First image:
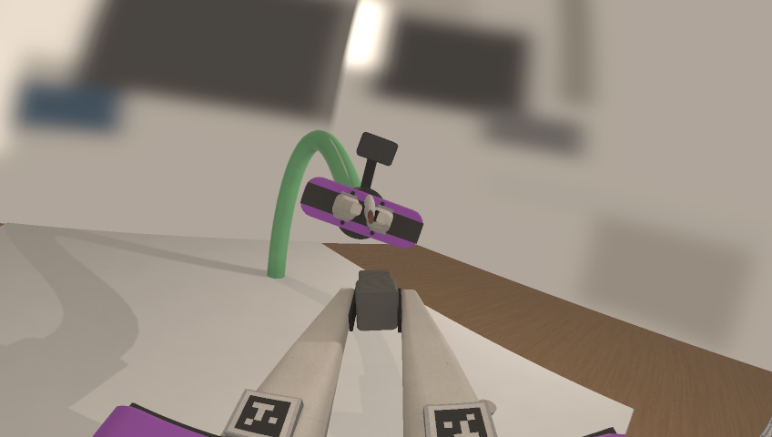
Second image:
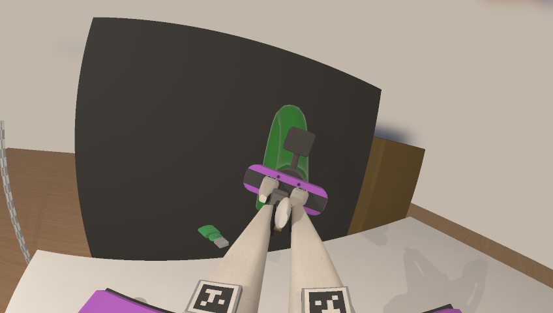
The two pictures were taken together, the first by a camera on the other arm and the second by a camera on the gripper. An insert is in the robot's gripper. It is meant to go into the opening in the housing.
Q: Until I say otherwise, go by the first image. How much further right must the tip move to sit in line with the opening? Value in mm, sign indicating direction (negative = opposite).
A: -2.2
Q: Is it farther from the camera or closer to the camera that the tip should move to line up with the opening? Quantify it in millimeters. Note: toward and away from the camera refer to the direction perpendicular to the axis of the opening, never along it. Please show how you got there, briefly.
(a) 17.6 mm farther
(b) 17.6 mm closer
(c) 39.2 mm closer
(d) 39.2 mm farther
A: The first image: tip at (371, 219), opening at (374, 286)
The second image: tip at (282, 202), opening at (277, 203)
Let g be the gap along the axis, d the offset away from the first image's camera, and s the offset to the right in the first image
s ≈ 2.2 mm
In the first image it looks 45.6 mm out along the axis: 0.48 g - 0.87 d + 0.01 s = 45.6
In the second image it looks -1.0 mm out along the axis: 0.25 g + 0.91 d - 0.33 s = -1.0
Solving: g = 63.0 mm, d = -17.6 mm
Answer: a
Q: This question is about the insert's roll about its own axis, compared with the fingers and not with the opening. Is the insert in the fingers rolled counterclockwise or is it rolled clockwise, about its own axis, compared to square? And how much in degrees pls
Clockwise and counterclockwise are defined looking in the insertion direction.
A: Clockwise, 20 degrees
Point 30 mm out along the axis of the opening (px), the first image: (372, 262)
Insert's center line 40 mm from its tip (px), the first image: (369, 204)
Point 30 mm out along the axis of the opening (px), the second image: (276, 211)
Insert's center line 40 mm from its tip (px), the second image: (283, 217)
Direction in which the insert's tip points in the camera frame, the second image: [0.02, -0.01, 1.00]
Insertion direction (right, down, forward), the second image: [0.03, -0.03, 1.00]
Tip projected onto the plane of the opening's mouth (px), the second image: (282, 188)
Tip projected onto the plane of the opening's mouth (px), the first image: (375, 255)
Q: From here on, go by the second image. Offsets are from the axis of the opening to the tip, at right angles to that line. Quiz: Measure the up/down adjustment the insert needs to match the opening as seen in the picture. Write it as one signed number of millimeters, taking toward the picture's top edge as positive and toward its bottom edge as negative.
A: -16.6 mm
